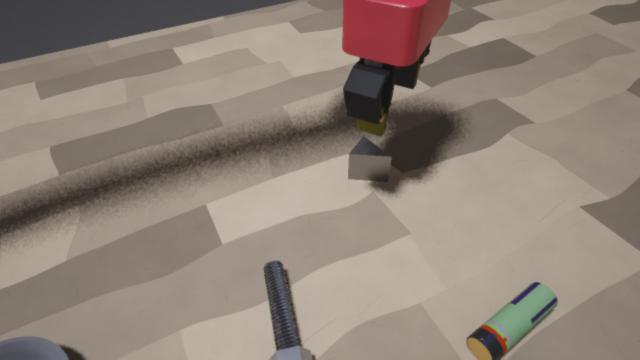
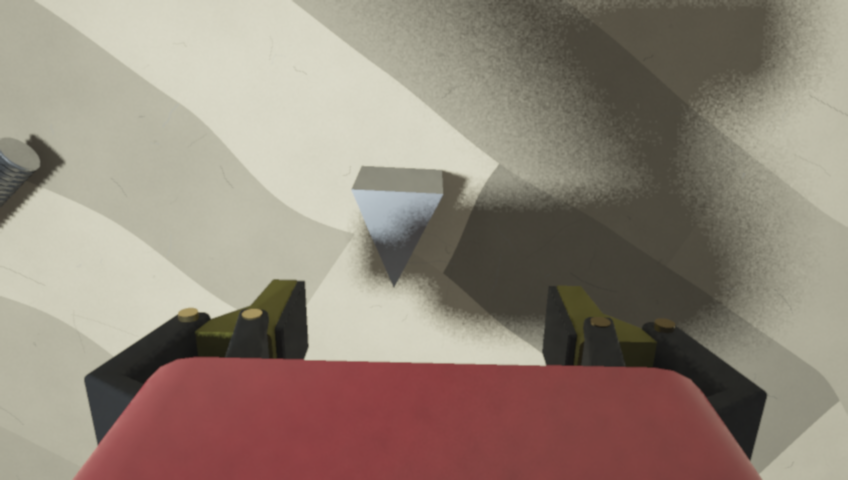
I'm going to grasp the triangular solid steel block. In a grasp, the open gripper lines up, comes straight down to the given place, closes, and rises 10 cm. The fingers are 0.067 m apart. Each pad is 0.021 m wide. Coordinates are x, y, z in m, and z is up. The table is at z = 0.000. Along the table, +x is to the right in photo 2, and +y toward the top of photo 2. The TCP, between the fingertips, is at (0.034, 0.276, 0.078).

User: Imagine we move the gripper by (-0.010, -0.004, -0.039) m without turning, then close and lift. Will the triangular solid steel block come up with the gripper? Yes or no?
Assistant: No

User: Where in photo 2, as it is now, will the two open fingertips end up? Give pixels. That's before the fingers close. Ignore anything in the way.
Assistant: (301, 271) and (496, 276)

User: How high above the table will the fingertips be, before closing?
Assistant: 0.039 m
